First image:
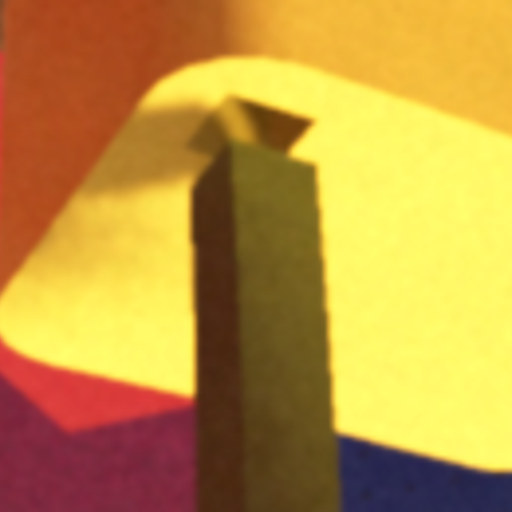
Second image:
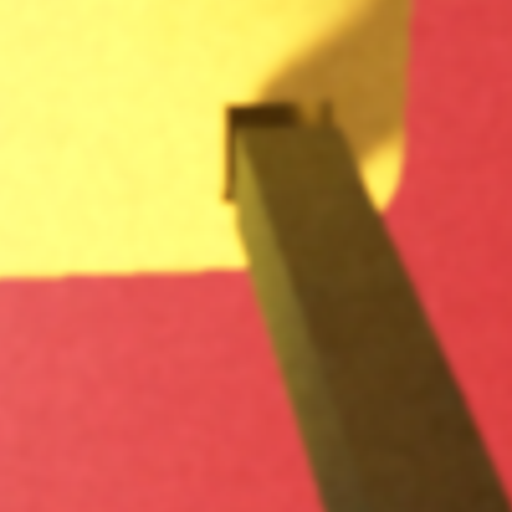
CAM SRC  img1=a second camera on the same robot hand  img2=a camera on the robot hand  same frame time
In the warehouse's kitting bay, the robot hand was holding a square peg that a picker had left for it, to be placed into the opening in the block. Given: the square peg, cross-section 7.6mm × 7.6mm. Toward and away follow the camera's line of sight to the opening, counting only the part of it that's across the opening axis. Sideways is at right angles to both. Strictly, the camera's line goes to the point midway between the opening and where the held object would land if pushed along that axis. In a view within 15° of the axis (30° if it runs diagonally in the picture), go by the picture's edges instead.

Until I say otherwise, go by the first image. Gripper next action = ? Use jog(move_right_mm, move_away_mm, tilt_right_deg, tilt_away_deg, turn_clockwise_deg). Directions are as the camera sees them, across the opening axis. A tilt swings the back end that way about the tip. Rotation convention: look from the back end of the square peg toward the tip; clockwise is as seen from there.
jog(0.0, 0.0, 0, 0, 0)
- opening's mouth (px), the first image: (250, 134)
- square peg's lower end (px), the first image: (252, 175)
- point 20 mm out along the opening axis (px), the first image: (260, 349)
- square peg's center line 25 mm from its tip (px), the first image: (265, 461)
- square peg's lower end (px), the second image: (286, 175)
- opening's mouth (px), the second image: (277, 152)
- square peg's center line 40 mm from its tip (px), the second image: (398, 469)
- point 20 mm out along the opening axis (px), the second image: (326, 275)
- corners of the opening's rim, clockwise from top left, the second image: (223, 103), (333, 100), (328, 201), (221, 204)
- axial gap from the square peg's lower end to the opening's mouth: 4.2 mm
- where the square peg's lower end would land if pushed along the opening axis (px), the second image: (277, 152)
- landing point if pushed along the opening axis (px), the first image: (250, 134)
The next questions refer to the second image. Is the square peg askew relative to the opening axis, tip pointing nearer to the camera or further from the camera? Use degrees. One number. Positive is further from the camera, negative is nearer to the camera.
0
